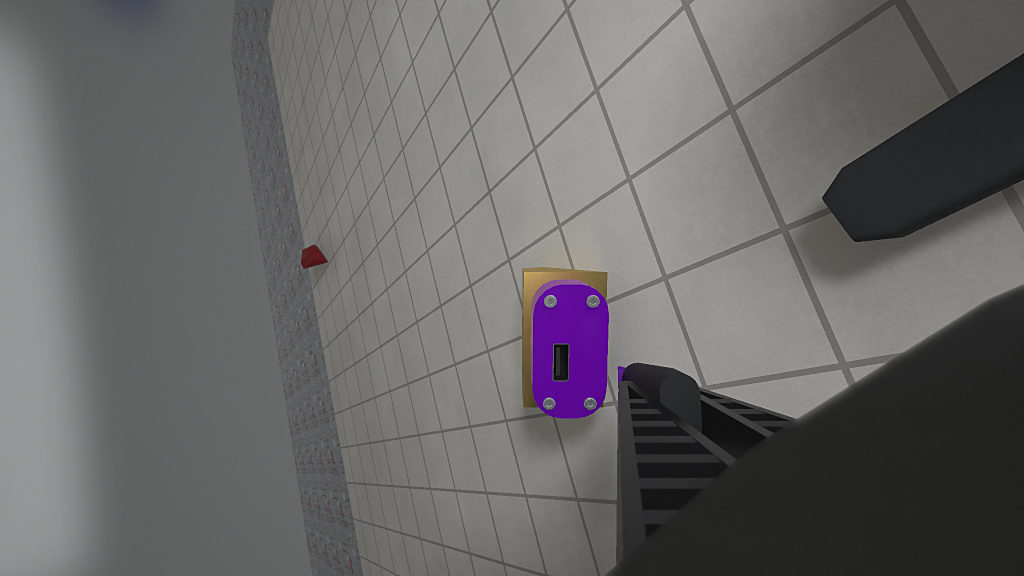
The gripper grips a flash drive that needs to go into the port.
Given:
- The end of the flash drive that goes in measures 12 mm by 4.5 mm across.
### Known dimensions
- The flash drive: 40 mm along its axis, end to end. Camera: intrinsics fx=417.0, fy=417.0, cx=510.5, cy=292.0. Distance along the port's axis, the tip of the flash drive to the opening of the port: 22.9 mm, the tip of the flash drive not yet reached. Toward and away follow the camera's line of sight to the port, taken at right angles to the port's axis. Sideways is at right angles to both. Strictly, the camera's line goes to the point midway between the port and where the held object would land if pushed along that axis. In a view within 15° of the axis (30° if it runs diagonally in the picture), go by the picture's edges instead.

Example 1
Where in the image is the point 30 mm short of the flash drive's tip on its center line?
x=662, y=402
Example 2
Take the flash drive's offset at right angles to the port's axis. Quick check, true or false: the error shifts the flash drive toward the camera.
False
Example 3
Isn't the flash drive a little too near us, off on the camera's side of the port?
No
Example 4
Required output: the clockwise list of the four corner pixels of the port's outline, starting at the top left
x=554, y=344, x=568, y=344, x=567, y=380, x=553, y=380
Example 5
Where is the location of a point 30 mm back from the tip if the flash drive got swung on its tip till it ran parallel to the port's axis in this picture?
x=666, y=440
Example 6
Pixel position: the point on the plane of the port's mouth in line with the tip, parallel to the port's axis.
x=607, y=362
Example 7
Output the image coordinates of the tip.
x=626, y=387
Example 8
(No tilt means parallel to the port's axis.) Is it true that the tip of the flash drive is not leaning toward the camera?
Yes
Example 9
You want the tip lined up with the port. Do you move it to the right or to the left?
Left
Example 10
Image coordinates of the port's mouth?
x=560, y=362
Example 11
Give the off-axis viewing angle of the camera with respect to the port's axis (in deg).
18°
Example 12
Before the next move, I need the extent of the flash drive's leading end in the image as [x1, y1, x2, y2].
[617, 365, 635, 410]
